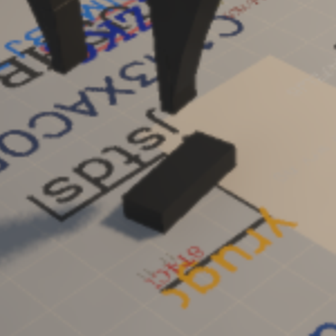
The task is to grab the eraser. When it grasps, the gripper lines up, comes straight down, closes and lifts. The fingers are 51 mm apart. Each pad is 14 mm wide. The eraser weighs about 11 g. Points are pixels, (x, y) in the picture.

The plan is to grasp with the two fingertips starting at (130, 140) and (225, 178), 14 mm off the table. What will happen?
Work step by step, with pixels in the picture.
Way in: clear.
Between the pads: nothing. They close 2 mm short of it.
Answer: The fingers miss it, and close on air.
